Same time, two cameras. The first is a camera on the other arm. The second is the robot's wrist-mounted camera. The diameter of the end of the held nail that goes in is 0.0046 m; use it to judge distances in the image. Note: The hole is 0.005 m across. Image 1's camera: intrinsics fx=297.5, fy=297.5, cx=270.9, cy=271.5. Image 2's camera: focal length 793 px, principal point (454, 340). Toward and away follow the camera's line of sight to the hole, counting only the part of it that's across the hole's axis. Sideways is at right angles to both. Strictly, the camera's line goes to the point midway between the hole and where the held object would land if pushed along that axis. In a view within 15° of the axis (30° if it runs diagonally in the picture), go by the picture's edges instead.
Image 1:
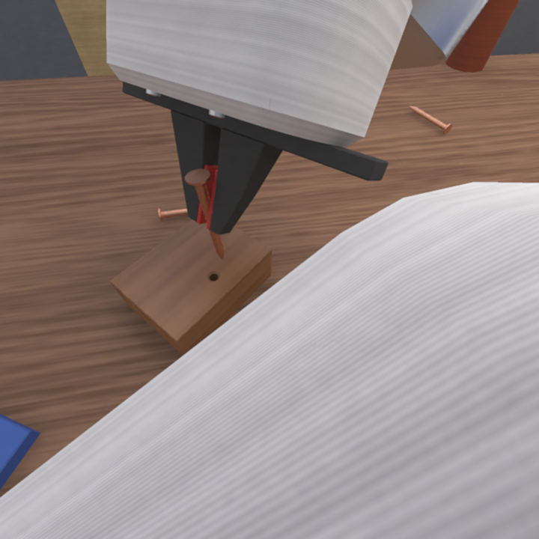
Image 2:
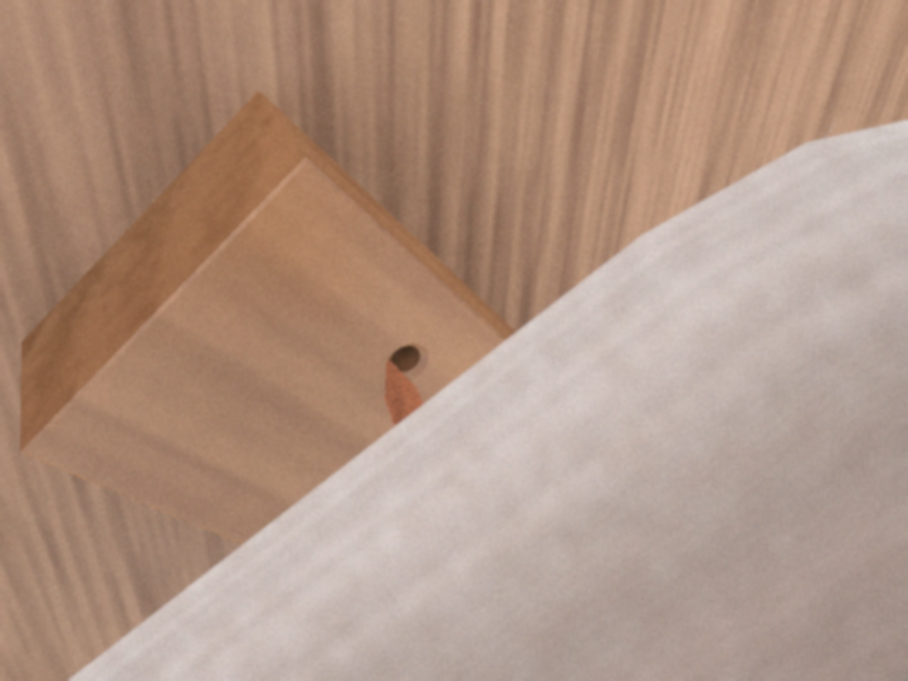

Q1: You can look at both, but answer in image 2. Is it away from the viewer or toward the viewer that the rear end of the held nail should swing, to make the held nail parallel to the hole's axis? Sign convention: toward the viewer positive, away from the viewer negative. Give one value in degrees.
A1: 2

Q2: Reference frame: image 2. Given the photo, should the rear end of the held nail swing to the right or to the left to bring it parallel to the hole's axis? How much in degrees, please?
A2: 7° right

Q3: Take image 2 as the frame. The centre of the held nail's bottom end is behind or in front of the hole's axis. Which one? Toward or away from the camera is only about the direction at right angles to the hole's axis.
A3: In front

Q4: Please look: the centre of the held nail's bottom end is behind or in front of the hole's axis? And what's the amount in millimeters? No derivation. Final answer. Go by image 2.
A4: 7.9 mm in front
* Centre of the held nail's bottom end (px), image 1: (222, 259)
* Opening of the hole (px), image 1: (213, 276)
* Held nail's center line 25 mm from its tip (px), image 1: (212, 224)
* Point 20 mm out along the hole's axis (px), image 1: (207, 253)
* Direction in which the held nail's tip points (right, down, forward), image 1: [0.07, 0.63, 0.77]
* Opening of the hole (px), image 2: (407, 362)
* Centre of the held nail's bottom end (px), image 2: (388, 362)
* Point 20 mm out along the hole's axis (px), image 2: (460, 446)
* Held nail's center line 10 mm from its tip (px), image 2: (407, 411)
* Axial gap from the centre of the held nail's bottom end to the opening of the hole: 6.8 mm
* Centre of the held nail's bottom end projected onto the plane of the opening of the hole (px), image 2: (372, 336)
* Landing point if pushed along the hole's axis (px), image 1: (224, 266)

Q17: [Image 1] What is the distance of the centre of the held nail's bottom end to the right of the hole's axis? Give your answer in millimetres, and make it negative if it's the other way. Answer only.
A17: 6.7
